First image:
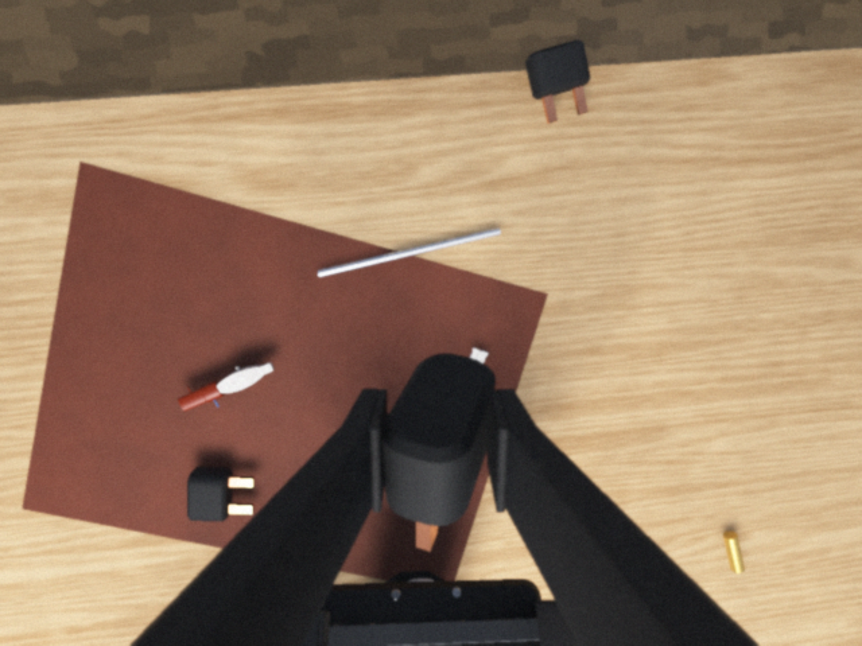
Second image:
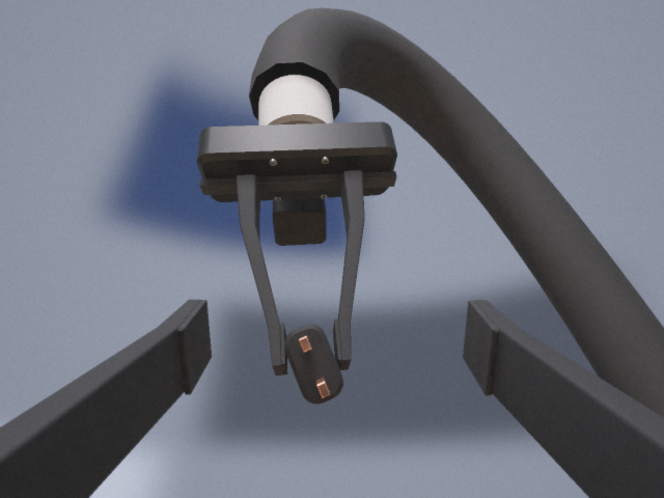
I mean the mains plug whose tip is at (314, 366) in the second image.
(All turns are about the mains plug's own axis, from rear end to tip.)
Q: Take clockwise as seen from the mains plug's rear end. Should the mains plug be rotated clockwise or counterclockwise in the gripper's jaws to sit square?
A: counterclockwise
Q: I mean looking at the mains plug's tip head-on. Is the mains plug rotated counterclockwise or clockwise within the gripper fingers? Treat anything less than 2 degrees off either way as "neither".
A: counterclockwise
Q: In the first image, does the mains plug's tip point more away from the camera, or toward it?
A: away
